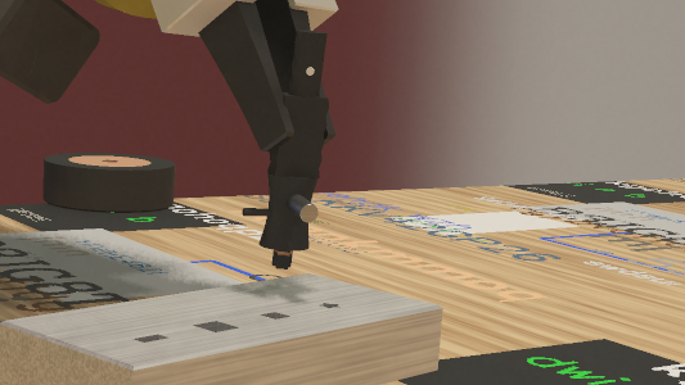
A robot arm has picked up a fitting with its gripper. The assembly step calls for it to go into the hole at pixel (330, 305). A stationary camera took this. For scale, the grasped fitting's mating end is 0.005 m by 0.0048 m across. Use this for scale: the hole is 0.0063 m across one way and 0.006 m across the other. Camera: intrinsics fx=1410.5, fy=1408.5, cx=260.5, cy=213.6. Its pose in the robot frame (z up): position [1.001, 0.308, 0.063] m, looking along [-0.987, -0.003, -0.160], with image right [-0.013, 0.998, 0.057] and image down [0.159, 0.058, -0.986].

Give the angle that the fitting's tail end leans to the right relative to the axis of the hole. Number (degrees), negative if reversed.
4

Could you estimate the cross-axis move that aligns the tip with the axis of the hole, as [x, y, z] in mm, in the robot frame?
[14.0, 12.4, 0.0]

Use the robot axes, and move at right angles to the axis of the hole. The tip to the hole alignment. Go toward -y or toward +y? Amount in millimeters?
12 mm +y

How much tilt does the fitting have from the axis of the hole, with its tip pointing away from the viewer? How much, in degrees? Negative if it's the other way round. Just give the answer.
6

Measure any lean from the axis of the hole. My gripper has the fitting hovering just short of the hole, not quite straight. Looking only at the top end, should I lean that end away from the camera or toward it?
Away from the camera.

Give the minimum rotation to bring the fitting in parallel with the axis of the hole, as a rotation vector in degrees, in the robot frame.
[4, -6, 0]

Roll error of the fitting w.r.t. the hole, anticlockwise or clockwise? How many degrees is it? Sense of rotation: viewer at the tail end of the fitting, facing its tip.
Can't tell exactly from this view: probably between 34° clockwise and 3° clockwise. A closer look or another angle would help.

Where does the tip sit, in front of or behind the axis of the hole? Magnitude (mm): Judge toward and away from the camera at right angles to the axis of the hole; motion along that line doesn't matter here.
14 mm behind

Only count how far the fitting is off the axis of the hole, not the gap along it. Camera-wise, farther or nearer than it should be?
Farther

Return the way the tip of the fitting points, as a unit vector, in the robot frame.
[-0.10, -0.06, -0.99]
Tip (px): [281, 266]
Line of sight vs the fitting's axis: 73°
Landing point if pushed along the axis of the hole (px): [279, 290]
